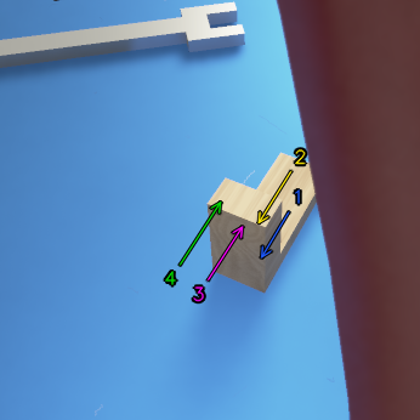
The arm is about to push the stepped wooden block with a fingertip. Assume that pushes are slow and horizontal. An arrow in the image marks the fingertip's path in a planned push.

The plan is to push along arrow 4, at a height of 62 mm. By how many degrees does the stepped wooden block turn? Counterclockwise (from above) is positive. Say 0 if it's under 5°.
-11
